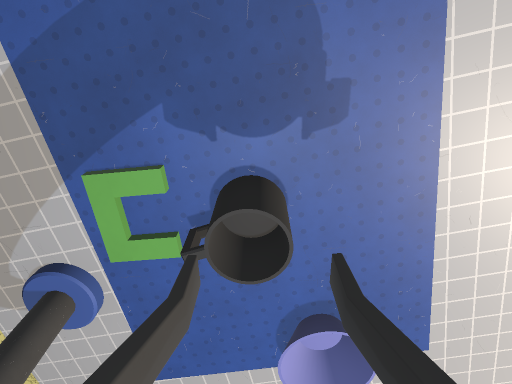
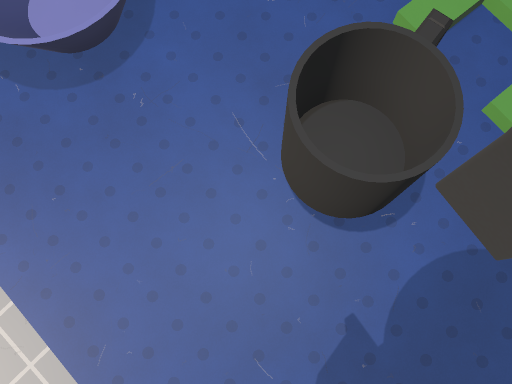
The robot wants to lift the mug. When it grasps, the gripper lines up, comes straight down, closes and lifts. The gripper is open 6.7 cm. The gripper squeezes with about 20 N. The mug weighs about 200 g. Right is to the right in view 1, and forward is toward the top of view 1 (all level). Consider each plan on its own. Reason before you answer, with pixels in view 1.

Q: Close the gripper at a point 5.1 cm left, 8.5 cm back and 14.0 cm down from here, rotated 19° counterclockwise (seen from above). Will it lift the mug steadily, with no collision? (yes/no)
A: Open fingertips: (183, 261) and (242, 242)
Their height above the table: 4.1 cm
Way in: clear.
The fingers overlap it by 3.8 cm from their tips.
Width at the pads: 0.6 cm
Once gripped, the pads press on it head-on.
Weight: about 200 g
Center of mass: (244, 224), 3.1 cm horizontally from the middle of where it's gripped
The pads can hold that.
Answer: yes

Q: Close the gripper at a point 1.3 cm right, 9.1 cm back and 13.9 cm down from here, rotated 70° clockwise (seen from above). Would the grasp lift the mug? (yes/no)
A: Open fingertips: (262, 231) and (285, 281)
Their height above the table: 4.1 cm
Way in: clear.
The fingers overlap it by 3.8 cm from their tips.
Width at the pads: 0.7 cm
Once gripped, the pads press on it about 10° from head-on.
Weight: about 200 g
Center of mass: (244, 224), 3.9 cm horizontally from the middle of where it's gripped
The pads can hold that.
Answer: yes

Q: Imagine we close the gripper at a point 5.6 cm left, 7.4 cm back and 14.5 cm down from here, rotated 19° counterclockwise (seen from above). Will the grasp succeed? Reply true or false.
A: Open fingertips: (177, 249) and (237, 229)
Their height above the table: 3.6 cm
Way in: clear.
The fingers overlap it by 4.3 cm from their tips.
Width at the pads: 3.2 cm
Once gripped, the pads press on it head-on.
Weight: about 200 g
Center of mass: (244, 224), 4.2 cm horizontally from the middle of where it's gripped
The pads can hold that.
Answer: true

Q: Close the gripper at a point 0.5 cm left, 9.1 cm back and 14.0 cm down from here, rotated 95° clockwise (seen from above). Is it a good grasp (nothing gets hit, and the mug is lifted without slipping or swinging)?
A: Open fingertips: (255, 282) and (259, 228)
Their height above the table: 4.1 cm
Way in: clear.
The fingers overlap it by 3.9 cm from their tips.
Width at the pads: 0.7 cm
Once gripped, the pads press on it about 5° from head-on.
Weight: about 200 g
Center of mass: (244, 224), 3.7 cm horizontally from the middle of where it's gripped
The pads can hold that.
Answer: Yes.

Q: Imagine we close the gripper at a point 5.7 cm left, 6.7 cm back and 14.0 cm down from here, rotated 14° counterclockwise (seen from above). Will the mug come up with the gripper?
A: Open fingertips: (174, 243) and (236, 228)
Their height above the table: 4.0 cm
Way in: clear.
The fingers overlap it by 3.9 cm from their tips.
Width at the pads: 3.2 cm
Once gripped, the pads press on it head-on.
Weight: about 200 g
Center of mass: (244, 224), 4.1 cm horizontally from the middle of where it's gripped
The pads can hold that.
Answer: Yes.
